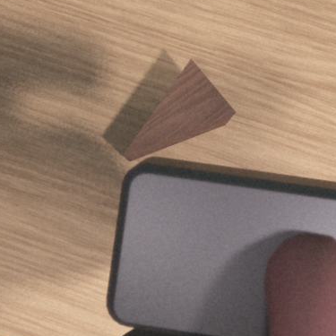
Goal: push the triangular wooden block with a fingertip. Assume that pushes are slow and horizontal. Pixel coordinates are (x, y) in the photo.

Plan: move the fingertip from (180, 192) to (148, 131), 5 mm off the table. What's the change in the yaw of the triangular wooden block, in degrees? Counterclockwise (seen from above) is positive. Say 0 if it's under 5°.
-30
